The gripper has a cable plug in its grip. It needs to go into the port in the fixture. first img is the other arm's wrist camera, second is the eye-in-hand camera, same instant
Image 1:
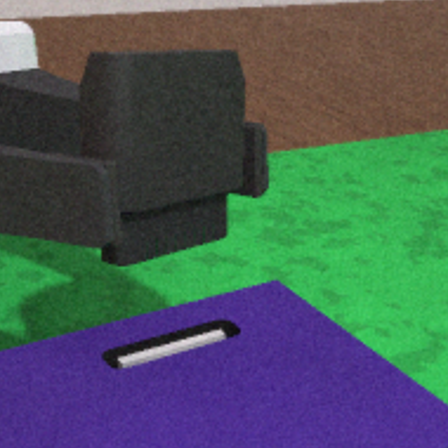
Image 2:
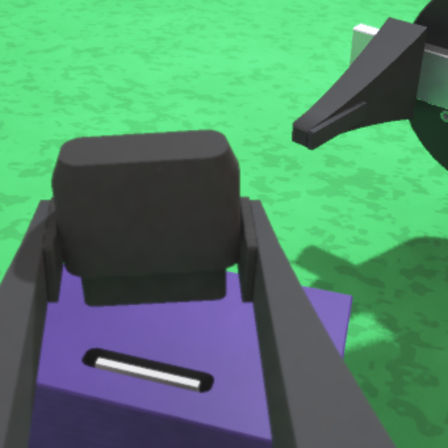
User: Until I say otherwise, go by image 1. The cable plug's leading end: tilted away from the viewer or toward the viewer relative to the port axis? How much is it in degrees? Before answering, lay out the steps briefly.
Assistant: If it were straight, the cable plug would be seen about 64° from end-on
It's seen about 74° from end-on
Its upper end leans 74 - 64 = 10° away from the viewer, so its leading end points toward the viewer
Answer: 10° toward

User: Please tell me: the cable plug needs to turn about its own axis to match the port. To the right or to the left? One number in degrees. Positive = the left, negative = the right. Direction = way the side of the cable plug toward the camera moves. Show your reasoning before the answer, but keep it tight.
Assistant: Across its leading end, its midline runs from (154, 244) to (181, 251)
Matched to the port, that would run from (159, 243) to (176, 252)
So it's rolled about 17° to the right
Answer: +17
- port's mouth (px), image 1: (173, 342)
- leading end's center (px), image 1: (167, 248)
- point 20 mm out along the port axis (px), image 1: (175, 261)
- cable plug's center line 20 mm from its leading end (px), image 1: (167, 149)
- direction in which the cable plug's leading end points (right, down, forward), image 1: [-0.01, 0.94, 0.34]
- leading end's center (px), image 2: (155, 293)
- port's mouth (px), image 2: (147, 369)
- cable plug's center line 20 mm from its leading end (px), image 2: (149, 221)
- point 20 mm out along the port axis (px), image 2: (151, 299)
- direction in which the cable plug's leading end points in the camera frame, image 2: [0.07, 0.81, 0.59]
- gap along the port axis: 22.7 mm
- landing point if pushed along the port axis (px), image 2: (150, 373)
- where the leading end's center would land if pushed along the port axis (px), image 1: (165, 341)
